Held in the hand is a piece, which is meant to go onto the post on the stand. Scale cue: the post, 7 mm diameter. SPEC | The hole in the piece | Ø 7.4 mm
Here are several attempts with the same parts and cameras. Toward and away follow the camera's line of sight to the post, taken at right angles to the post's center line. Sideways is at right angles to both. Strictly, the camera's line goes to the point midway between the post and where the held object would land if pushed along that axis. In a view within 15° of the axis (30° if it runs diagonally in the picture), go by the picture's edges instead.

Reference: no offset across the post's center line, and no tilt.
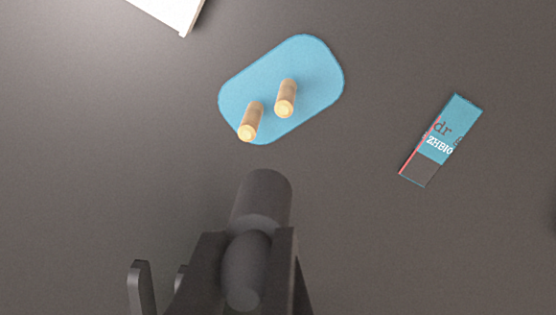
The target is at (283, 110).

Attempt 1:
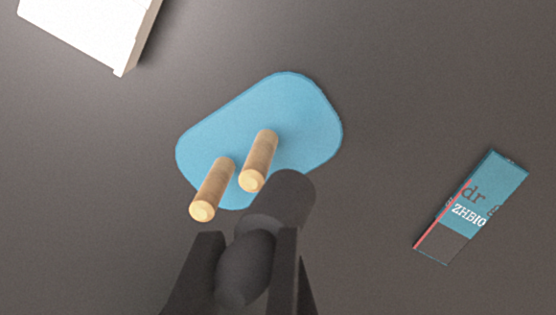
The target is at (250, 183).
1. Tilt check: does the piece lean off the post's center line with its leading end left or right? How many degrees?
right, 9 deg
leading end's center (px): (291, 191)
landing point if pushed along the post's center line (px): (291, 189)
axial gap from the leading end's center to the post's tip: 1 mm

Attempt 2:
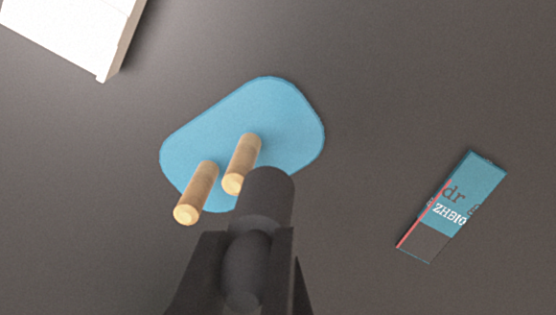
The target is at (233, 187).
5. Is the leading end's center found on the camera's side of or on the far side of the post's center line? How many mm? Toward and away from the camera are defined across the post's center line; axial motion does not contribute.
camera's side, 5 mm
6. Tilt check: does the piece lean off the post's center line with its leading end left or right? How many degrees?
left, 1 deg
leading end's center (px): (268, 188)
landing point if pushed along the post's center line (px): (270, 183)
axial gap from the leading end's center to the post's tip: 3 mm

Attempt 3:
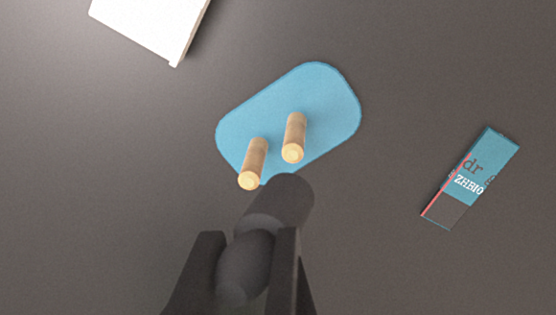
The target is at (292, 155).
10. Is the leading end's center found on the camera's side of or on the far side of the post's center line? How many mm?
camera's side, 1 mm
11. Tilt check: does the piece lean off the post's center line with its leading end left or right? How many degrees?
right, 12 deg
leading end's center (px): (289, 195)
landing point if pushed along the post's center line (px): (295, 152)
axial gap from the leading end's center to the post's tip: 28 mm

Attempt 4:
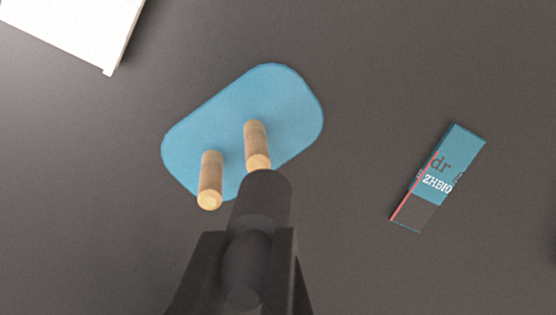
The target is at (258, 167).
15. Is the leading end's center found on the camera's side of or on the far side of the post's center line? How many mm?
far side, 2 mm
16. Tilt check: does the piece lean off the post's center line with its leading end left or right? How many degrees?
right, 10 deg
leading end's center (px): (266, 191)
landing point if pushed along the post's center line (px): (263, 172)
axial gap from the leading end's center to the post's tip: 12 mm

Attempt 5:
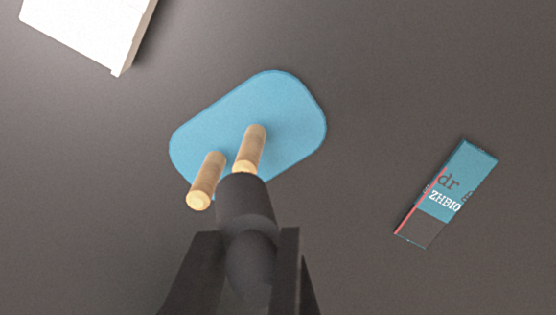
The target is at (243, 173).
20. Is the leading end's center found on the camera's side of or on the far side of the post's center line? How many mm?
camera's side, 1 mm
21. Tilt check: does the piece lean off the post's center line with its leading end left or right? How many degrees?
left, 12 deg
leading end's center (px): (241, 194)
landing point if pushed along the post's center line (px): (248, 171)
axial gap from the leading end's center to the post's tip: 14 mm

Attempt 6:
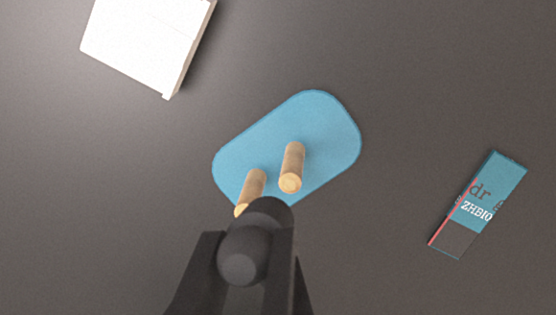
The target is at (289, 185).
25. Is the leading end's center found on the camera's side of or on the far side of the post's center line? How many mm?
far side, 3 mm
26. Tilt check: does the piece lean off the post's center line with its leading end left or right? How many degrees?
right, 4 deg
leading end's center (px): (268, 220)
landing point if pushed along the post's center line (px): (274, 192)
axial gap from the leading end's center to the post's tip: 18 mm

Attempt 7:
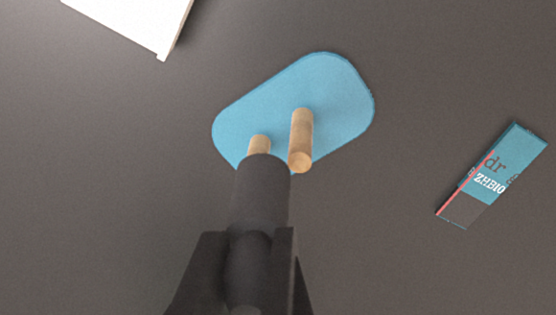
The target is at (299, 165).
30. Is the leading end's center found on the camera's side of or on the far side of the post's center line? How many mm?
camera's side, 3 mm
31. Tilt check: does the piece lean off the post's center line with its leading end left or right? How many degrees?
left, 1 deg
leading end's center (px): (264, 173)
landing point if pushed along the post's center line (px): (267, 153)
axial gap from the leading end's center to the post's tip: 10 mm
